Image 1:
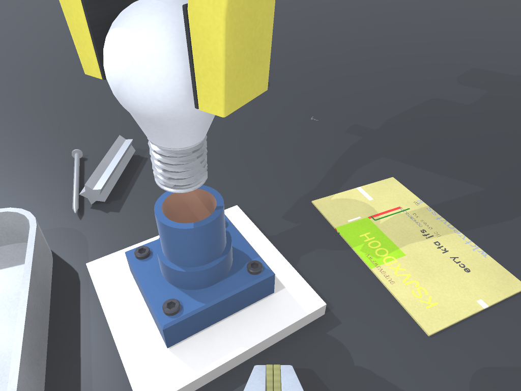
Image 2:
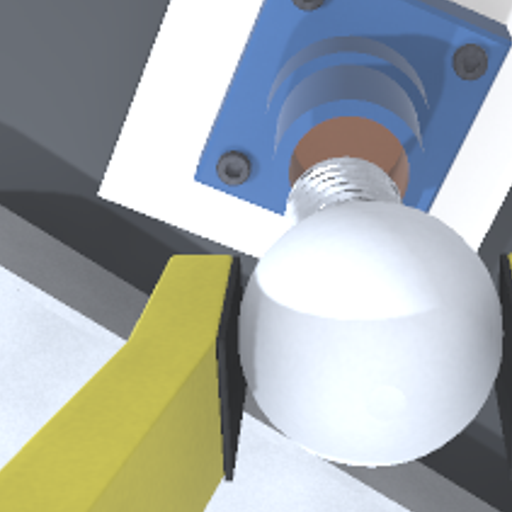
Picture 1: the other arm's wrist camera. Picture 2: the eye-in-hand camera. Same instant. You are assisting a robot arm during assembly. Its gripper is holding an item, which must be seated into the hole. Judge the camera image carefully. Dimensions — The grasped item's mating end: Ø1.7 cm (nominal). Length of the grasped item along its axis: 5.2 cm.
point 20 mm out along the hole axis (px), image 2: (350, 226)
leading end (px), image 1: (181, 176)
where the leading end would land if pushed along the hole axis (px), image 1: (185, 205)

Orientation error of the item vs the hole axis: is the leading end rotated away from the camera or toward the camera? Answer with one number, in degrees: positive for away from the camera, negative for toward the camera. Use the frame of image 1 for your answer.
5

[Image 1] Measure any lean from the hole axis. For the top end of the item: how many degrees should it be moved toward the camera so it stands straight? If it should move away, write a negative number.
-5°
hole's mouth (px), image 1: (189, 204)
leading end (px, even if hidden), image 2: (343, 209)
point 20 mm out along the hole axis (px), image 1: (182, 154)
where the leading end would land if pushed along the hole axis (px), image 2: (342, 179)
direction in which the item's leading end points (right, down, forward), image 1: [-0.06, 0.73, 0.68]

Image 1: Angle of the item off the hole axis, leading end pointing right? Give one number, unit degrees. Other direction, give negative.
-2

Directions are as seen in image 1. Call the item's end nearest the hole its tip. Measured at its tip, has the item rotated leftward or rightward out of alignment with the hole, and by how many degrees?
Leftward, 2°
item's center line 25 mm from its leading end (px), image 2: (360, 289)
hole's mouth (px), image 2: (349, 173)

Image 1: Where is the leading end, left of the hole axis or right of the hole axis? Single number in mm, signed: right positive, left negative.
-1.3
